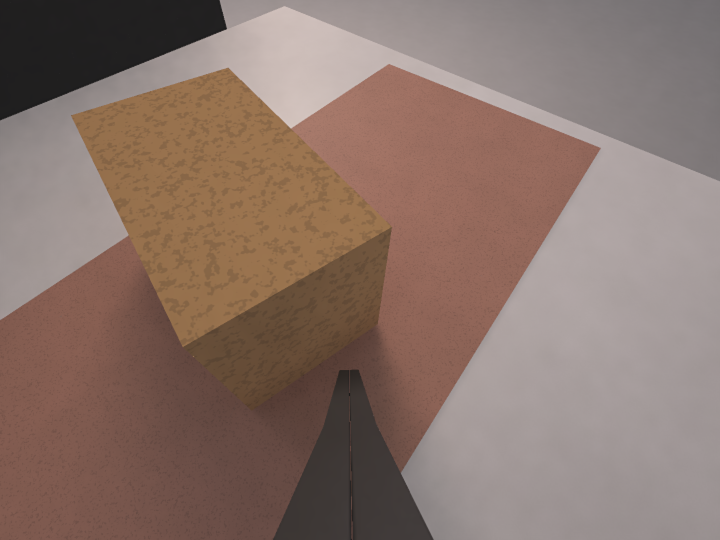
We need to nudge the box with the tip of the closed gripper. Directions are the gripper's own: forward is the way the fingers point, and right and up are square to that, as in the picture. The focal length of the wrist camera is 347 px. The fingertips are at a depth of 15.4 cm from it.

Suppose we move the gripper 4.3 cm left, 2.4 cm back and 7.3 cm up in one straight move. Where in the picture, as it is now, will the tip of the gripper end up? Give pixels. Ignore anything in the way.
(224, 211)

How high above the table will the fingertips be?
11.3 cm

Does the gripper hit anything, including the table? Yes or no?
Yes
